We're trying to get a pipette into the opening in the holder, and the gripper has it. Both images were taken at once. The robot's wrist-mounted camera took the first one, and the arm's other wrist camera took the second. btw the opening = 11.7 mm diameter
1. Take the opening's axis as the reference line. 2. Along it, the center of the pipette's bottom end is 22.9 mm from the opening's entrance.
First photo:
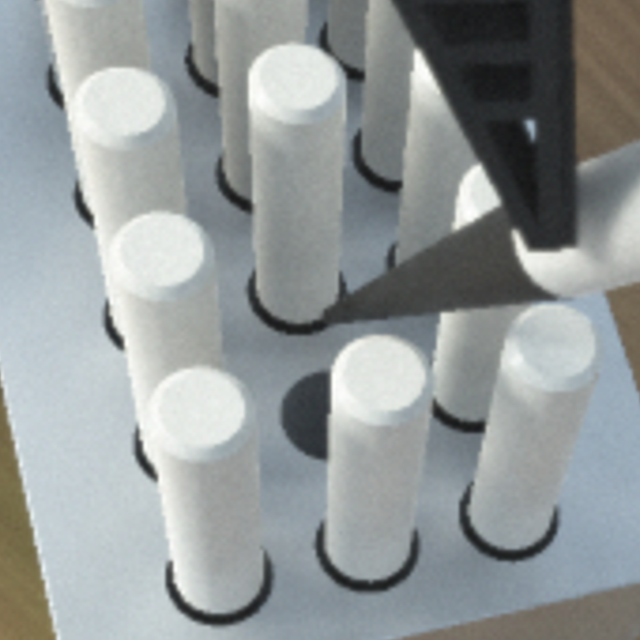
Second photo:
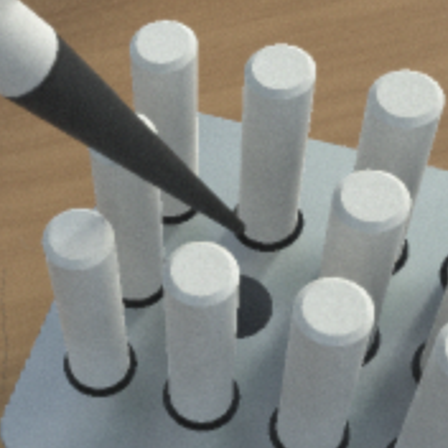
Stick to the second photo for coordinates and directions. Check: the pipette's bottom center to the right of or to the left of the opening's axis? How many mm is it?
0 mm
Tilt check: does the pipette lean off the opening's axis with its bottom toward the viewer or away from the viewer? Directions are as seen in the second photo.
away
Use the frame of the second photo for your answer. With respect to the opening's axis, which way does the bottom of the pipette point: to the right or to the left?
right
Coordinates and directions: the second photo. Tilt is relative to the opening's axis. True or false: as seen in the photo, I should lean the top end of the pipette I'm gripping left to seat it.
False
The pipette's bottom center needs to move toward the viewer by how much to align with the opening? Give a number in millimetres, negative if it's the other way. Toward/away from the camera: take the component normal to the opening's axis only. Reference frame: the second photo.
1
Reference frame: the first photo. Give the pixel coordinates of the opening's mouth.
x=331, y=415
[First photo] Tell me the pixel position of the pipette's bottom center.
x=329, y=316
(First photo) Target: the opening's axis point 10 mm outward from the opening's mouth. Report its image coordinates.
x=333, y=374
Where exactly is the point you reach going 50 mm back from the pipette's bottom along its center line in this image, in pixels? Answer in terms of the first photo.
x=553, y=241
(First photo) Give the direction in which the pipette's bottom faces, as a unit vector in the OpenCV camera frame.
[-0.50, -0.02, 0.86]
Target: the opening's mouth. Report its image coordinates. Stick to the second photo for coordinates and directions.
x=235, y=306
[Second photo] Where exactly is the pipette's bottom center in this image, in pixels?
x=240, y=228
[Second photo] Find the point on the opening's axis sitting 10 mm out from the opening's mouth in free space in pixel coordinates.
x=236, y=275
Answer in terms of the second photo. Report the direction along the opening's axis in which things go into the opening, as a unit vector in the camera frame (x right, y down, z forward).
[0.20, 0.47, 0.86]
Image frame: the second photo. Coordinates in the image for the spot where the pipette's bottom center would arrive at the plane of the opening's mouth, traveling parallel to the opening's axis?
x=236, y=302
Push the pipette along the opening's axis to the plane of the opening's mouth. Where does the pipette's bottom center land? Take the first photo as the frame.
x=326, y=416
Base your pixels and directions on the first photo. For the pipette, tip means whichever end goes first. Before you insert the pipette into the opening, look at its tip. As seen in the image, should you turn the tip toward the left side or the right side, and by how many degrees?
The right side, 20 degrees
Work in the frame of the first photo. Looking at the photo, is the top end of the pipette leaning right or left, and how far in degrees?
Right, 20°
